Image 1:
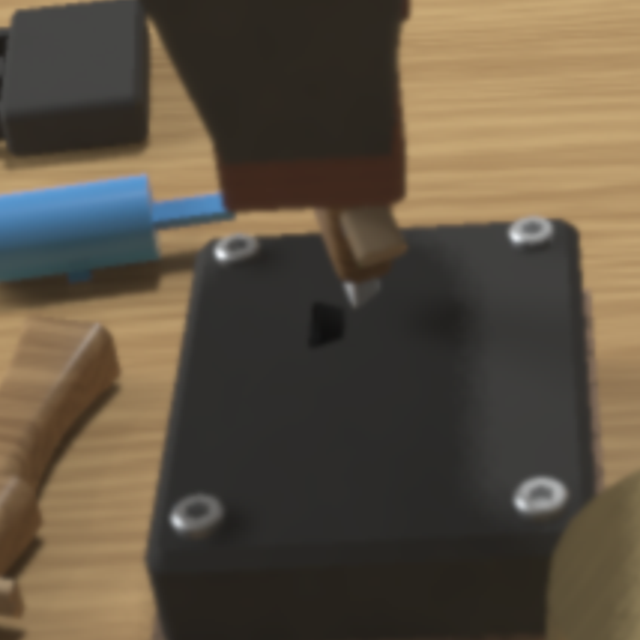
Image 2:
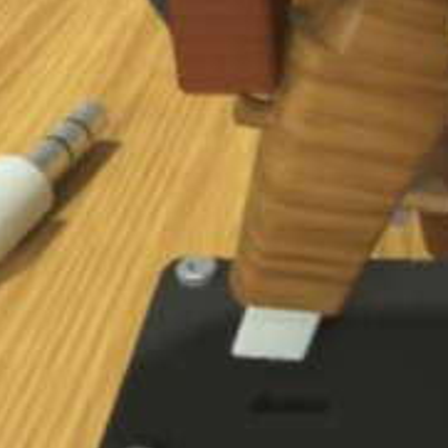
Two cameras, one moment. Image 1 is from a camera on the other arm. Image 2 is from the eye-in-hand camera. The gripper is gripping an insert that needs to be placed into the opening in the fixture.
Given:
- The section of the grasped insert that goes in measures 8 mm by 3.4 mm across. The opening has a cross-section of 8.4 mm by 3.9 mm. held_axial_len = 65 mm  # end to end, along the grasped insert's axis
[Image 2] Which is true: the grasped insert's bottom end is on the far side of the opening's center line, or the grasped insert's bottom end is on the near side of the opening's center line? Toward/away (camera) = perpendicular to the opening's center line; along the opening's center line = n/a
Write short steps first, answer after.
Image 2: lower end at (265,347), opening at (290,399)
Image 1: lower end at (358,276), opening at (327,324)
Let g be the gap along the axis, d the offset away from image 2's camera, and s the offset to the right in image 2
s ≈ -2.2 mm
In image 2 it looks 5.8 mm out along the axis: 0.74 g + 0.67 d + 0.01 s = 5.8
In image 1 it looks 4.1 mm across the axis (right is positive): 1.0 d + 0.03 s = 4.1
Solving: g = 4.1 mm, d = 4.2 mm
Answer: Far side
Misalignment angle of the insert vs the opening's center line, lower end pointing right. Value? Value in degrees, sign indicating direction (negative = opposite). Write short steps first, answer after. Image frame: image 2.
Lower end at (265,347)
30 mm back along its center line: (357,104)
If it were straight, that would be at (238,90)
The difference has a component of 117.4 px right
At about 11.07 px/mm, that's 117.4 / 11.07 = 10.6 mm
Its back end leans asin(10.6 / 30) = 21° that way, so its lower end points left
Answer: -21
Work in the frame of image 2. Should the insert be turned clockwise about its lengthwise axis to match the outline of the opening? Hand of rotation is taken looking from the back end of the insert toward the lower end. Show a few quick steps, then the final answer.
Across its lower end, its midline runs from (230,344) to (299,349)
Matched to the opening, that would run from (230,337) to (299,357)
So it's rolled about 19° counterclockwise
Answer: Yes
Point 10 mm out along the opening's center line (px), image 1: (316,249)
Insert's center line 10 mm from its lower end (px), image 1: (351,224)
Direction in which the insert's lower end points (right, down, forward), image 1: [0.04, 0.44, 0.89]
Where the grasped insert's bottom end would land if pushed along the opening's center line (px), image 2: (268,376)
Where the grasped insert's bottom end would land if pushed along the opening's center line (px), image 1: (362,306)
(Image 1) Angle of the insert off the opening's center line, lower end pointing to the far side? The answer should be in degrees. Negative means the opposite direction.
21
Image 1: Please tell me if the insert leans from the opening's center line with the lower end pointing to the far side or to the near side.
Far side
